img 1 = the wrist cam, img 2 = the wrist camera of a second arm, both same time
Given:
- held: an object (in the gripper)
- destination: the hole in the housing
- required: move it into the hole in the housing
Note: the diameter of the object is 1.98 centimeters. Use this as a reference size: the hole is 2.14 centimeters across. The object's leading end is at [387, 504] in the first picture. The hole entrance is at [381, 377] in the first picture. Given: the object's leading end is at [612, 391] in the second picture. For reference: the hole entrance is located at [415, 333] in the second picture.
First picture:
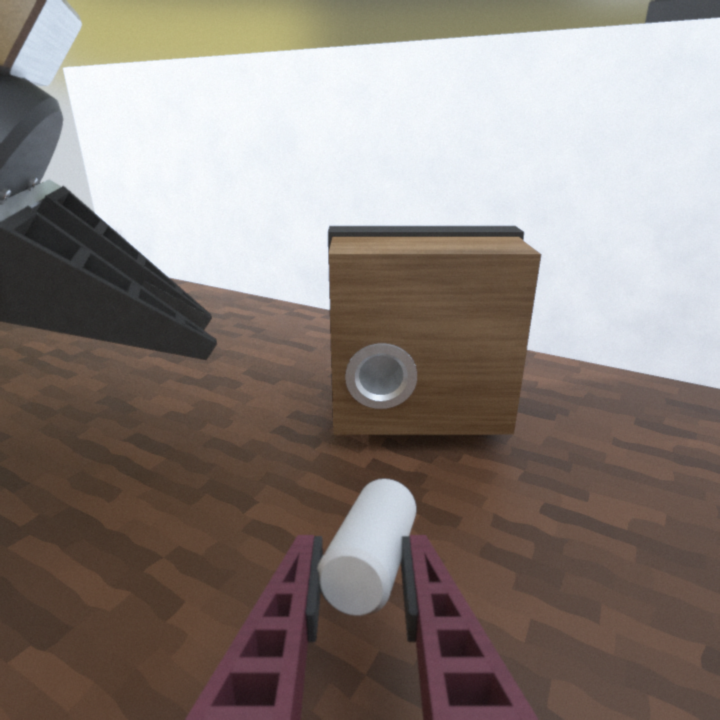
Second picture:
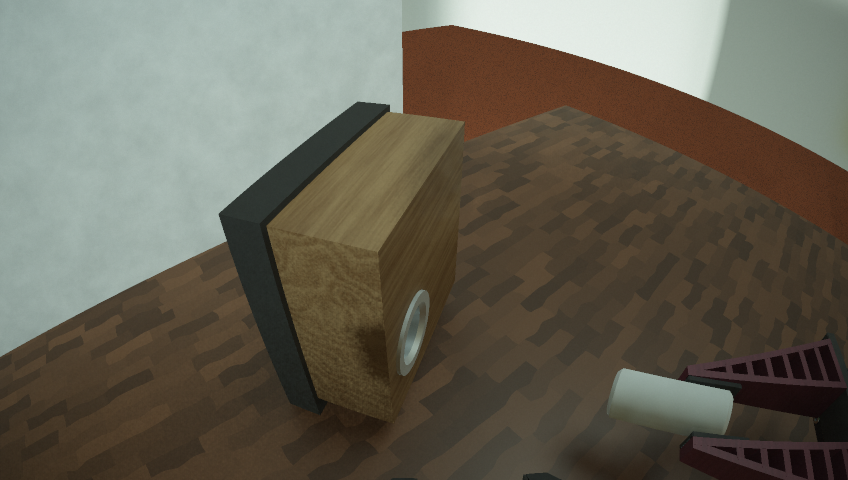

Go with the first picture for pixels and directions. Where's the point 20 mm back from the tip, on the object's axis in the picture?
[374, 533]
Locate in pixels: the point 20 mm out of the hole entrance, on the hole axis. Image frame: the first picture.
[382, 398]
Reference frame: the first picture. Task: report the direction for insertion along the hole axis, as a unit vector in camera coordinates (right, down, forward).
[0.00, -0.43, 0.90]
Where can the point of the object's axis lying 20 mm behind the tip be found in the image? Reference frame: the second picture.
[661, 403]
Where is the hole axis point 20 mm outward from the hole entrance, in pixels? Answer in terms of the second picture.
[466, 346]
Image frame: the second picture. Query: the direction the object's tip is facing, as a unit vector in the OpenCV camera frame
[-0.81, -0.14, 0.57]
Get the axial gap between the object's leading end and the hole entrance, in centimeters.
8.00 cm
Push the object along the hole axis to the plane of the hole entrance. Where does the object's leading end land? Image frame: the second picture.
[415, 346]
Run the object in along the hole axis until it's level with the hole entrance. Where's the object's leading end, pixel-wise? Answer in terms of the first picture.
[380, 392]
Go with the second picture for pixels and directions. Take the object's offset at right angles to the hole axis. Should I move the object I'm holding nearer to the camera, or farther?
I should move it nearer.
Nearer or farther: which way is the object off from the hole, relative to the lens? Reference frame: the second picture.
Farther
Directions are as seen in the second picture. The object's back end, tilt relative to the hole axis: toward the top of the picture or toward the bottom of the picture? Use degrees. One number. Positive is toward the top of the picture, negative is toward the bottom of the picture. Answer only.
-3
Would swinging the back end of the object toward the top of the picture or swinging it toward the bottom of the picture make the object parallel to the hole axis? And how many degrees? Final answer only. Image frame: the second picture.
Up, 3 degrees
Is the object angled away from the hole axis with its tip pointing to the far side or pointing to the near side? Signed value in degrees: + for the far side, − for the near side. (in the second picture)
+20
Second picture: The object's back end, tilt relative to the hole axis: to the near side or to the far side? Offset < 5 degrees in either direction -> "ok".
Near side
